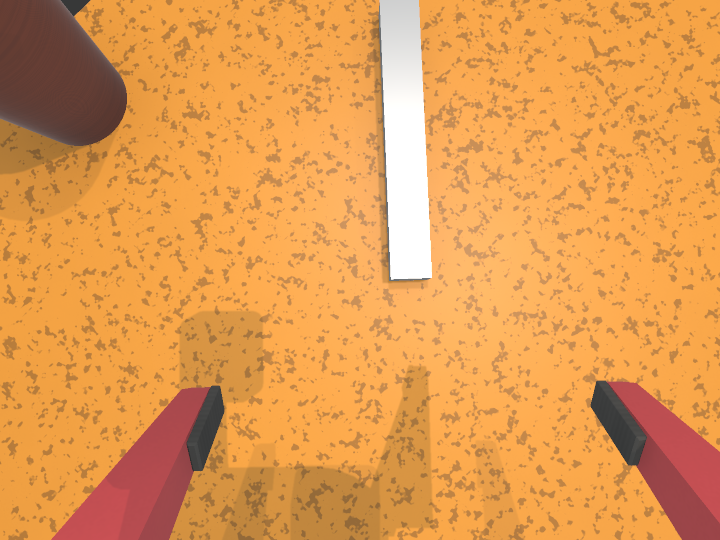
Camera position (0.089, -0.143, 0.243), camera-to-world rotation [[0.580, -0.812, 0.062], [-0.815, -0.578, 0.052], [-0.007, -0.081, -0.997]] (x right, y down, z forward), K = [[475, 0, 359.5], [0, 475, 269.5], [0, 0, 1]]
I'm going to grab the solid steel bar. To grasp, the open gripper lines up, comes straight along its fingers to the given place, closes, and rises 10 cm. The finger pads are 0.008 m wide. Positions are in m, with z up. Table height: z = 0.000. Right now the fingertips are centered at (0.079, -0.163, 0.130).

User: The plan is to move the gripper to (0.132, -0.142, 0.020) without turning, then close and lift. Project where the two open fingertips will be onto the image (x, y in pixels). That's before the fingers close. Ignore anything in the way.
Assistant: (322, 232) and (504, 230)

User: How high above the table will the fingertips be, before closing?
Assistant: 0.020 m

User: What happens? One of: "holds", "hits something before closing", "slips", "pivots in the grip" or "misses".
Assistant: misses
